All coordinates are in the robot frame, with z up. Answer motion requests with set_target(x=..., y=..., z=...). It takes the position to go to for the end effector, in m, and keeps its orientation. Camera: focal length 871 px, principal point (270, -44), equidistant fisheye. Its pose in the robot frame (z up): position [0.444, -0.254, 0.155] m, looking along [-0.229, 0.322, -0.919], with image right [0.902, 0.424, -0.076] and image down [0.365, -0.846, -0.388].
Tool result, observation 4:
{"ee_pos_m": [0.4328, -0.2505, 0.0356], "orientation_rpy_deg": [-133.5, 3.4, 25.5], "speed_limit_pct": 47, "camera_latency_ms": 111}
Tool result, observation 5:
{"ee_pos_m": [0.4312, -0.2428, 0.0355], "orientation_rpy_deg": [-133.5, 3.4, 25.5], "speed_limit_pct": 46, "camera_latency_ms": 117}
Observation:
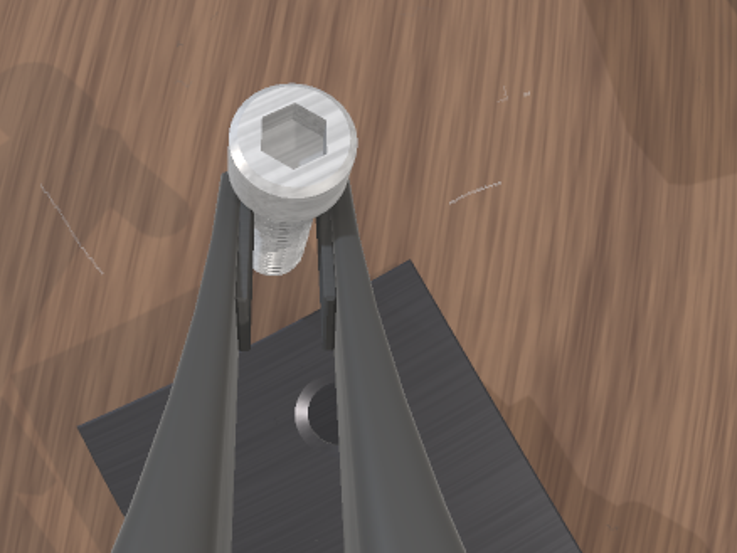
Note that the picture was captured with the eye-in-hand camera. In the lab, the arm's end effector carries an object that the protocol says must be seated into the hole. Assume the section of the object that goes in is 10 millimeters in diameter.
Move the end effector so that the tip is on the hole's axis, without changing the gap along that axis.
set_target(x=0.4528, y=-0.2633, z=0.0355)
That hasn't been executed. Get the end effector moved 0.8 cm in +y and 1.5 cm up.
set_target(x=0.4312, y=-0.2348, z=0.0505)
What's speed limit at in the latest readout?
46%
